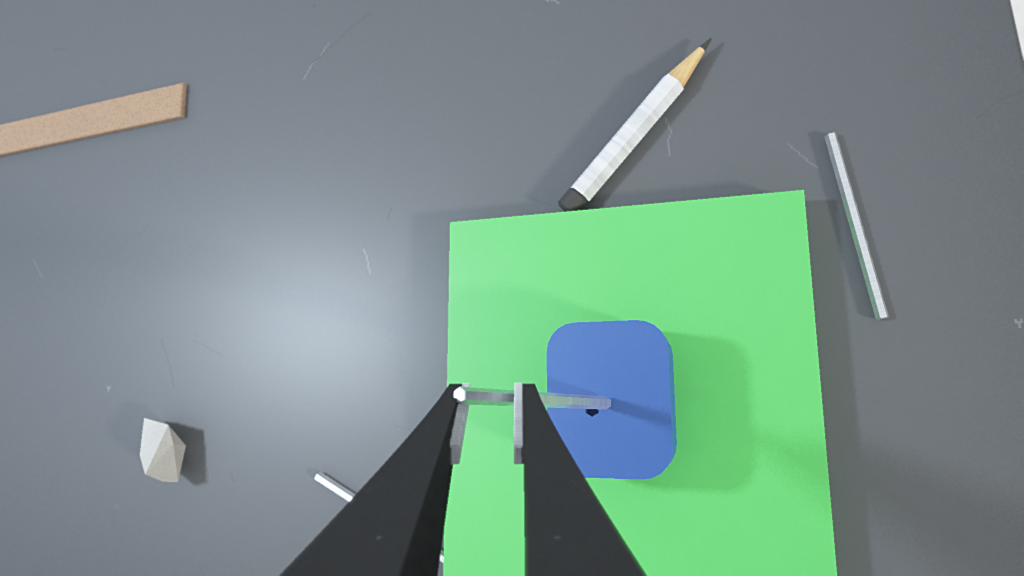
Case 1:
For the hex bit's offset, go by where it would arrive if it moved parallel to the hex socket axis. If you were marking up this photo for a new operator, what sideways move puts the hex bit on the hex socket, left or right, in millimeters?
Left, 5.2 mm

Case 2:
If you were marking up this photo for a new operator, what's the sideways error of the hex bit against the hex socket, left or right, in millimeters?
Right, 5.2 mm

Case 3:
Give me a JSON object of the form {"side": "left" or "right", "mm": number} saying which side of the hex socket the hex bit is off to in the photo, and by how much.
{"side": "right", "mm": 5.2}

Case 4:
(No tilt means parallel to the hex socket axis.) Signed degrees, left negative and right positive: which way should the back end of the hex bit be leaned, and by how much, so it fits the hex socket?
+20°

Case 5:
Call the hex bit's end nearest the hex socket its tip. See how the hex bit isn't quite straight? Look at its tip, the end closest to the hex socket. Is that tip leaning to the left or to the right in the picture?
Right

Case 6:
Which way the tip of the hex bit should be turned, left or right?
It should be turned to the left.

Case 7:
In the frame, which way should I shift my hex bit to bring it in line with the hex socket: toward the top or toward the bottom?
bottom
